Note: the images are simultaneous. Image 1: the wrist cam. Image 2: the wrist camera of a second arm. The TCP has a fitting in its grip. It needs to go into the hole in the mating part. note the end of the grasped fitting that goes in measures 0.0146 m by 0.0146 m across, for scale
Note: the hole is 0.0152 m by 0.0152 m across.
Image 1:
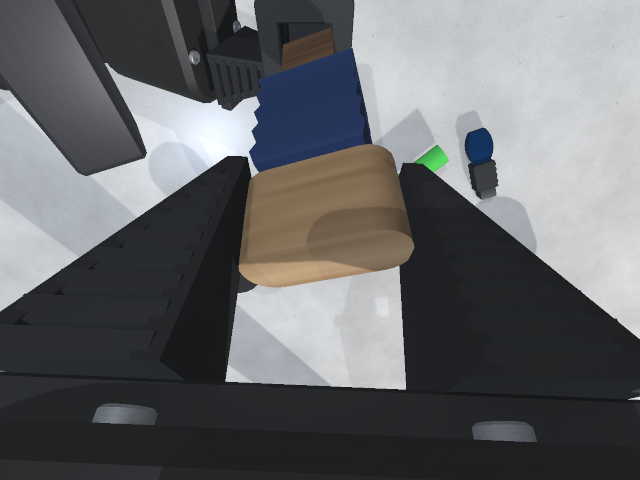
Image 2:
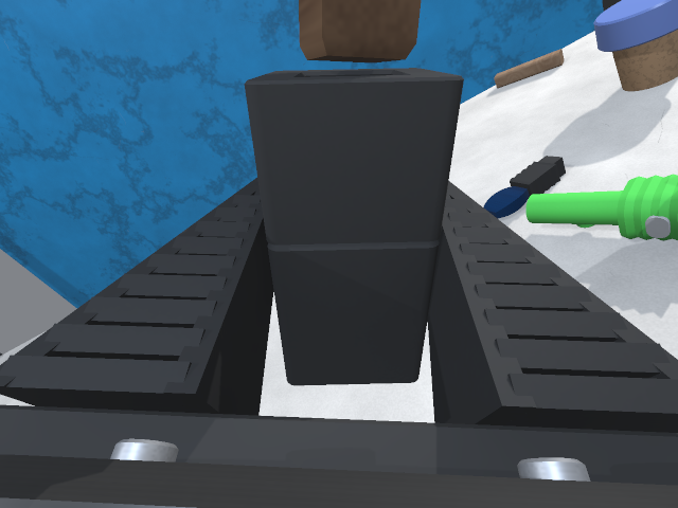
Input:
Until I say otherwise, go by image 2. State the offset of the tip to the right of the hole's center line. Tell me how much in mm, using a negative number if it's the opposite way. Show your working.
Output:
Tip at (353, 59), hole at (350, 72)
Gap along the axis ≈ 1.8 mm
Pushed straight in, it lands at (353, 72)
Its miss has a component of 3.1 px right
Scale that way ≈ 6.13 px/mm
Offset = 3.1 / 6.13 = 0.5 mm
Final answer: 0.5
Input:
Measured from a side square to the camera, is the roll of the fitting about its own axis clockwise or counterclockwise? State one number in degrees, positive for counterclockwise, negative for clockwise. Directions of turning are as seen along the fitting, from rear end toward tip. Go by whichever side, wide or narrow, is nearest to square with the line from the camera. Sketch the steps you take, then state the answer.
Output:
Across its tip, its midline runs from (316, 58) to (387, 61)
Square to the camera, that would run from (315, 58) to (391, 60)
So it's rolled about 20° counterclockwise
Final answer: 20
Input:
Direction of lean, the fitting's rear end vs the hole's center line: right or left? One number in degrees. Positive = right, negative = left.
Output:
2
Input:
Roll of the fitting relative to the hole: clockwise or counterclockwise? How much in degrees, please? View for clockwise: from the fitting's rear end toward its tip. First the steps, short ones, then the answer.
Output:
Across its tip, its midline runs from (316, 58) to (387, 61)
Matched to the hole, that would run from (314, 58) to (391, 60)
So it's rolled about 17° counterclockwise
Final answer: 17 deg counterclockwise
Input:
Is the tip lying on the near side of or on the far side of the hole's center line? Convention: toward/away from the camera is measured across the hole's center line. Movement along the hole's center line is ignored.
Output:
Far side
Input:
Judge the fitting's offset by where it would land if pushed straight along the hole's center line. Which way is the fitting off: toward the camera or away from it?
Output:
Away from the camera, 2.8 mm.
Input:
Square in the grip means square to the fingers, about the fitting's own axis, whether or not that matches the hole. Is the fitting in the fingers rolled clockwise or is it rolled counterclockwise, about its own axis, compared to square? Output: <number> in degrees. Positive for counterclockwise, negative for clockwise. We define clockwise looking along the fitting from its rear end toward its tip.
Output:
19
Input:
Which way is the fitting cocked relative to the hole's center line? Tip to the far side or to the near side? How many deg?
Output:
4 deg to the near side
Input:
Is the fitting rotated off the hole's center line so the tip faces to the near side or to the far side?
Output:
Near side
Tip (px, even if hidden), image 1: (314, 57)
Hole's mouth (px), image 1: (305, 52)
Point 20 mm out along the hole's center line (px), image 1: (301, 86)
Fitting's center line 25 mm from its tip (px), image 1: (316, 106)
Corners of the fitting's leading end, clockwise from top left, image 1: (287, 43), (327, 29), (338, 69), (302, 81)
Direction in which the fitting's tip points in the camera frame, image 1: [-0.03, -0.84, 0.55]
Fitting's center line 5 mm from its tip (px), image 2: (354, 23)
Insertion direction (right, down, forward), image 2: [0.02, 0.86, 0.51]
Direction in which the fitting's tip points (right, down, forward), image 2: [-0.02, 0.89, 0.45]
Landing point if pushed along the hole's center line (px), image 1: (314, 54)
